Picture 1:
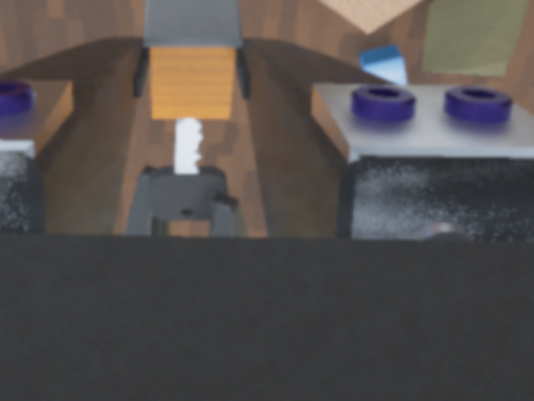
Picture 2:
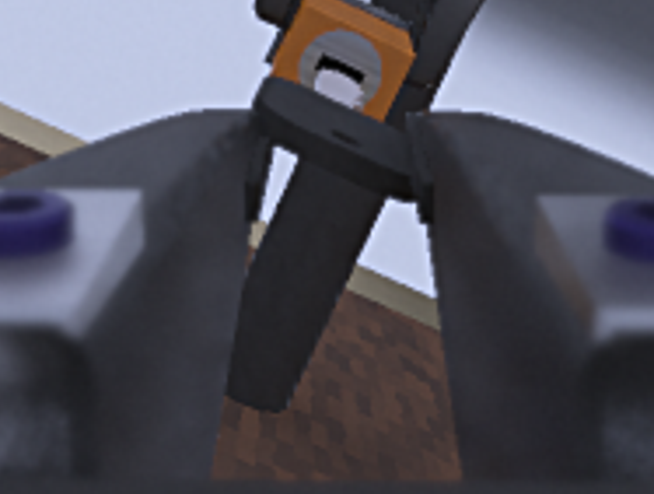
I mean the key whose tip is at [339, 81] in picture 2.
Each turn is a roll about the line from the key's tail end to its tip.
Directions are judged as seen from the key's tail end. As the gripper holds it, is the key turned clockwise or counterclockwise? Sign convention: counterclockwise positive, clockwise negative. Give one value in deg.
-25

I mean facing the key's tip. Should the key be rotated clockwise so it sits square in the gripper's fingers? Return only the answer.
yes

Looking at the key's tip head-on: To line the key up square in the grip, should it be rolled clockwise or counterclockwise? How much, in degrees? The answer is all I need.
clockwise, 25°

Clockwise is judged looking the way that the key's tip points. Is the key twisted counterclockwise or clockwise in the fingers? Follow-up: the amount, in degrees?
clockwise, 25°

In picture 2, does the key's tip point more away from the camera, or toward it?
away

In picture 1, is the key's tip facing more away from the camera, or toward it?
toward
